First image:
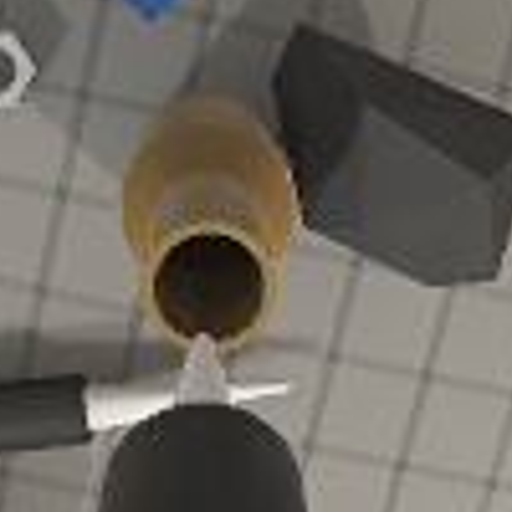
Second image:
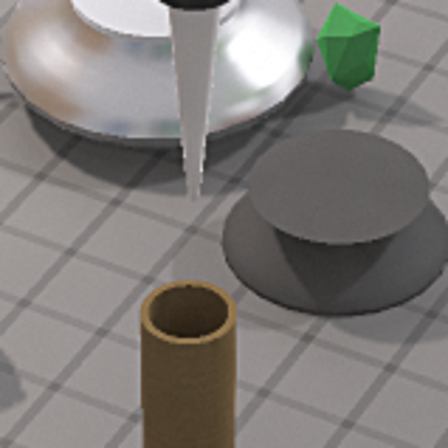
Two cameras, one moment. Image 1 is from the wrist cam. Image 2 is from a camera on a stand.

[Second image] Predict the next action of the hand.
It's lined up and straight, so guide it straight in.
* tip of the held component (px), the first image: (202, 342)
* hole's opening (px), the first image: (209, 288)
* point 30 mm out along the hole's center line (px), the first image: (211, 337)
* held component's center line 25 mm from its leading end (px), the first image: (202, 399)
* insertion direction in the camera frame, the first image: [-0.01, -0.18, 0.98]
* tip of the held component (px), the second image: (193, 198)
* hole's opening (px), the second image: (188, 311)
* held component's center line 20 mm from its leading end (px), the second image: (193, 123)
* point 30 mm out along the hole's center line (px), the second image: (188, 206)
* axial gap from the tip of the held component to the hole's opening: 33 mm
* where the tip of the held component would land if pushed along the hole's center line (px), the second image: (193, 312)
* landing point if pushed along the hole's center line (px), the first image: (201, 288)
